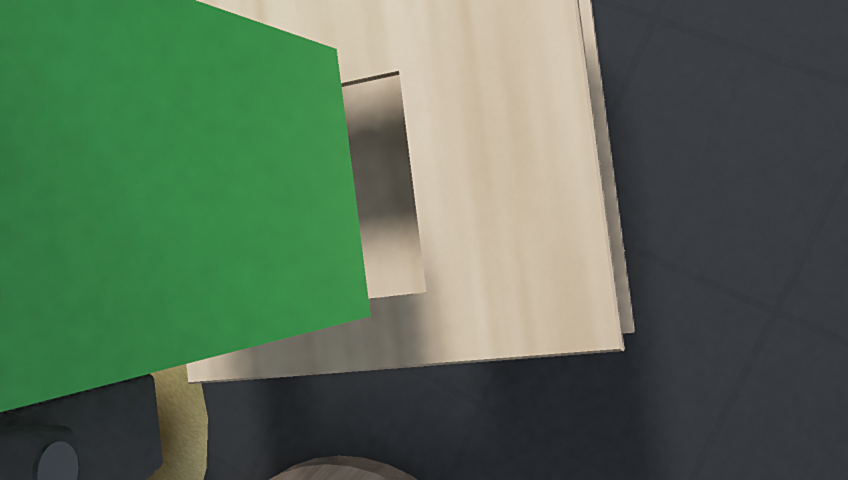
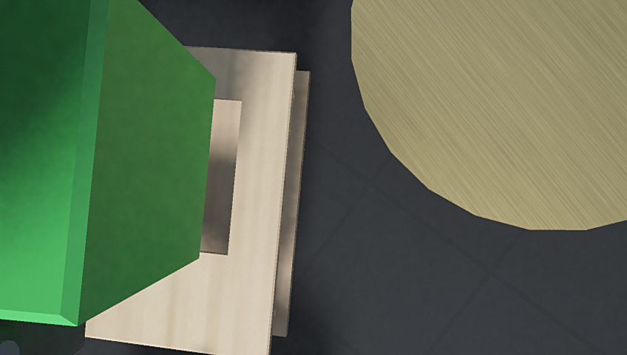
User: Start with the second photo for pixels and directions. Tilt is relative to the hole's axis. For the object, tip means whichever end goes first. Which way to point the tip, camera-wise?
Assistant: Toward the camera.

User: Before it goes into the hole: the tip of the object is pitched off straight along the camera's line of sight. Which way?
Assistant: Away from the lens

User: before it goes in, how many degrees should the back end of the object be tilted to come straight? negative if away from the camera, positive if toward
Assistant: -6.8°

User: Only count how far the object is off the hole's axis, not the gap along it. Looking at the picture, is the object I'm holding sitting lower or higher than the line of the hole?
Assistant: higher

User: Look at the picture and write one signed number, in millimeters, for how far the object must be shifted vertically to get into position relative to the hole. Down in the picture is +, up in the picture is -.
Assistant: +1 mm
